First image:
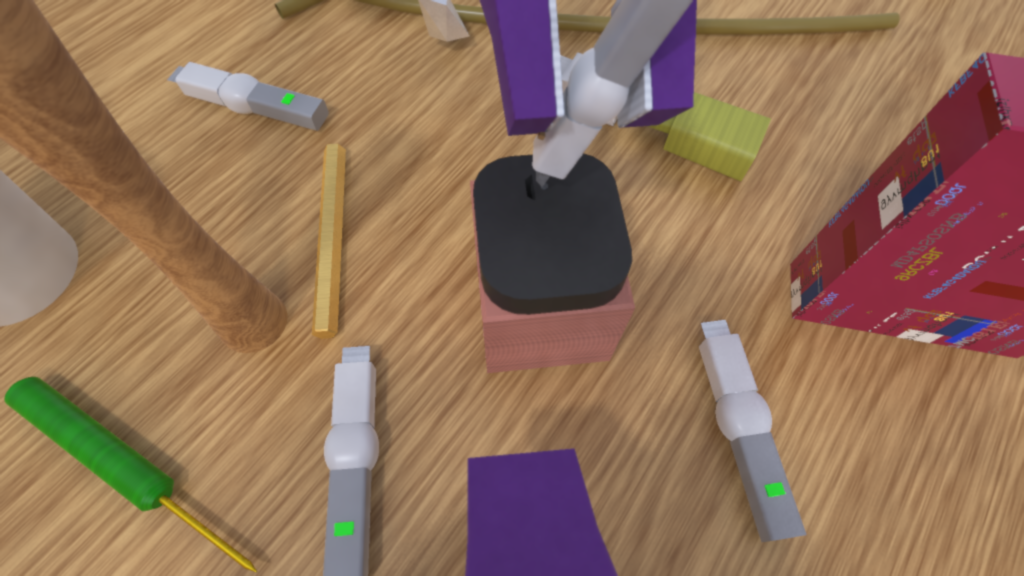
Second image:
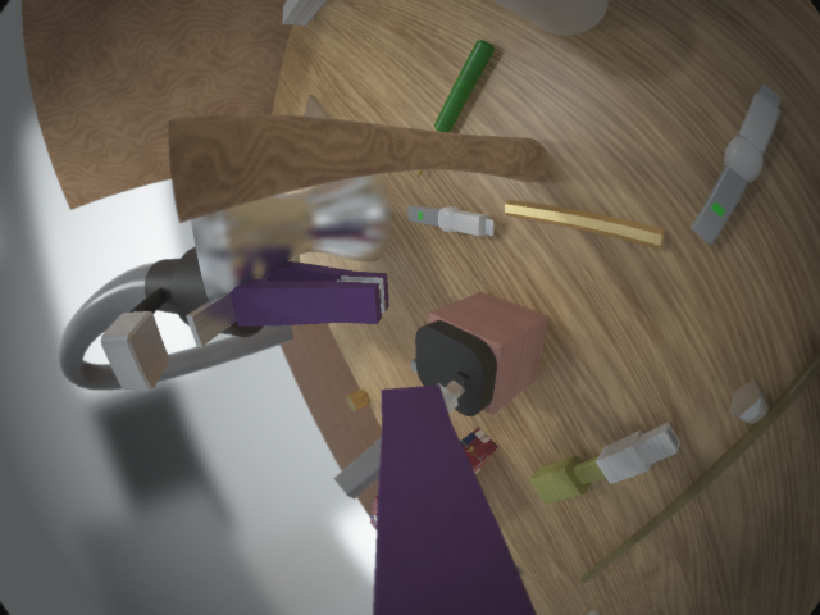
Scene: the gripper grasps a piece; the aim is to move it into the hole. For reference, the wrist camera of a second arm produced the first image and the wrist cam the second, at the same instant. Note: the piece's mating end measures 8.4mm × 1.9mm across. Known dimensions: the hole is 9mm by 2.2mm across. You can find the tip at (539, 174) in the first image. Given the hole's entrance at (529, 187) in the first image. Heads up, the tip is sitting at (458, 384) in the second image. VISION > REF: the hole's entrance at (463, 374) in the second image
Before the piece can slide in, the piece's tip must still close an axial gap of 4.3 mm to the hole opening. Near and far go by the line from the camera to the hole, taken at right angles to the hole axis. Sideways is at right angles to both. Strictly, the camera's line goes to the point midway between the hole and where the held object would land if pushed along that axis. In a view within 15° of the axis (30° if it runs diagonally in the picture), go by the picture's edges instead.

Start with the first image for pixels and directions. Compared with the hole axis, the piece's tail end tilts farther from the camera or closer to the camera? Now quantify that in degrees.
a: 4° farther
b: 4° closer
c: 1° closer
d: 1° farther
a
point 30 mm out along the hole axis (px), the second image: (410, 405)
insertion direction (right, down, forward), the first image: [-0.02, 0.46, 0.89]
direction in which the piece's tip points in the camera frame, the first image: [-0.38, 0.45, 0.81]
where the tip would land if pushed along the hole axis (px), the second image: (464, 380)
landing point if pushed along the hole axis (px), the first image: (538, 183)
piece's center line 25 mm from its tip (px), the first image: (584, 107)
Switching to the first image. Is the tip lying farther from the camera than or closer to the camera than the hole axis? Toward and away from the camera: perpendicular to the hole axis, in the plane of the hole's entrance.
farther
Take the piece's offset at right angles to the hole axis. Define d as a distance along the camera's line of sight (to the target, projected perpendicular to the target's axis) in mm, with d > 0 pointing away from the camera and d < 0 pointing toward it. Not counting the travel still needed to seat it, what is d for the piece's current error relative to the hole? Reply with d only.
1.6
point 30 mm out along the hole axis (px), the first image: (535, 105)
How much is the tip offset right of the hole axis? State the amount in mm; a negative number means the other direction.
2.2
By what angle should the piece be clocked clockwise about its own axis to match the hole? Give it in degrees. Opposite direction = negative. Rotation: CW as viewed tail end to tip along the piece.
-10
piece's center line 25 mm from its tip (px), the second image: (417, 424)
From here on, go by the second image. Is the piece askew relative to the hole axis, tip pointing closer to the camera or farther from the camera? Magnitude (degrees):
17° closer
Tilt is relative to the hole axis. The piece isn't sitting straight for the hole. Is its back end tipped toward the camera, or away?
Away
